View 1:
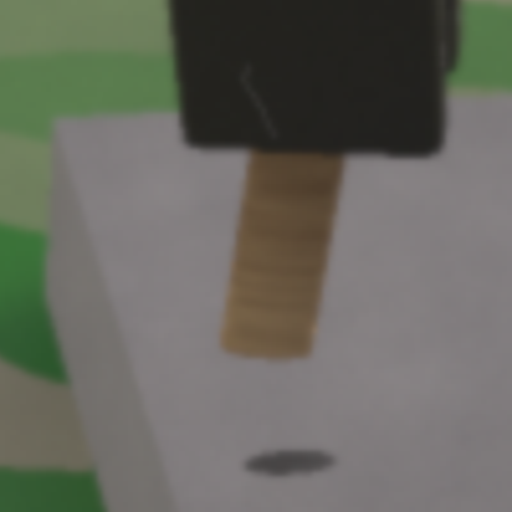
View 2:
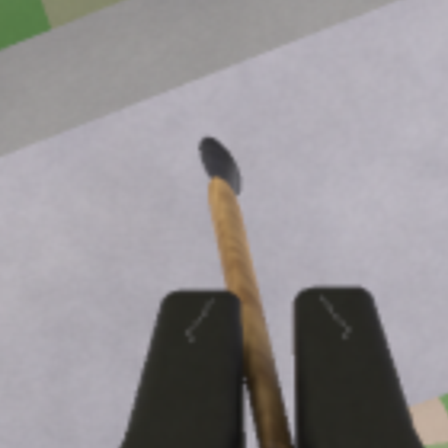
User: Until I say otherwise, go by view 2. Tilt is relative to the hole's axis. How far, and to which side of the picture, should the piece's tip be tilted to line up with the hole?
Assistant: 5° to the right
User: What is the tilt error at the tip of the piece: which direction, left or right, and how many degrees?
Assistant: Left, 5°
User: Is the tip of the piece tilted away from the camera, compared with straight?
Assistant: No
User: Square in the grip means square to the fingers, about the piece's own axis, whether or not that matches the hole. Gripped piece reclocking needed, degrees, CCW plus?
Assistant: -14°
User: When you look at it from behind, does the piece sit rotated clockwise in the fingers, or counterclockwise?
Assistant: counterclockwise
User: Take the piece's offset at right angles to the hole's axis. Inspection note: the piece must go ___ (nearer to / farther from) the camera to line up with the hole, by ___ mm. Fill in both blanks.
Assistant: Farther from, 2.9 mm
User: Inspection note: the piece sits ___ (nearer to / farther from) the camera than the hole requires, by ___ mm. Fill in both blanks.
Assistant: Nearer to, 2.9 mm
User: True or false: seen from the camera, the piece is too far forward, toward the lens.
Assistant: True
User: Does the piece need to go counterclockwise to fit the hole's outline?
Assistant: Yes
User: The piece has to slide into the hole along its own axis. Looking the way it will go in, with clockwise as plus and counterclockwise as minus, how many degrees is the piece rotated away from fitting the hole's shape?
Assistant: +8°
